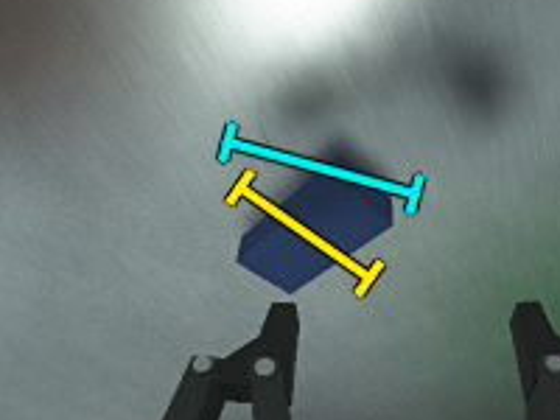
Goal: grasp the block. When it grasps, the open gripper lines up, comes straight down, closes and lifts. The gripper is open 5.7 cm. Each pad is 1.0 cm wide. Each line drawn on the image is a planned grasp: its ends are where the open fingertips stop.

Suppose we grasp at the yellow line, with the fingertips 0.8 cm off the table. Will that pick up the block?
Yes
